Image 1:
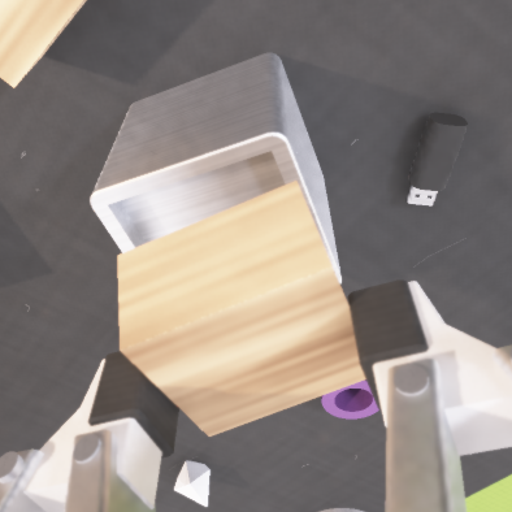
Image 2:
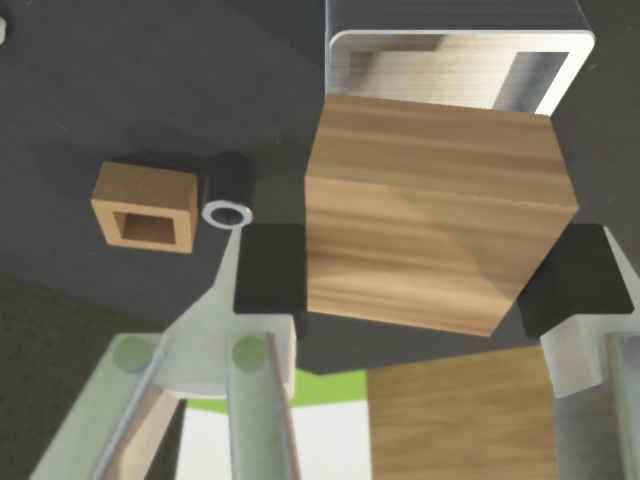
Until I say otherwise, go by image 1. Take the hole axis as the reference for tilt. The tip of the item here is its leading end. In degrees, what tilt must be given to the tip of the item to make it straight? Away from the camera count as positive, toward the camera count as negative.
+5°

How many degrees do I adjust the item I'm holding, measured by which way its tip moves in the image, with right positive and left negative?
12°

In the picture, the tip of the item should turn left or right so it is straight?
right

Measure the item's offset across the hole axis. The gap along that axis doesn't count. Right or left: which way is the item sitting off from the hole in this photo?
right

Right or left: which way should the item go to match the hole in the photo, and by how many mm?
Left, 4.4 mm

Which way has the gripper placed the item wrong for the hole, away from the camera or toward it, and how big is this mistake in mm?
Toward the camera, 3.2 mm.
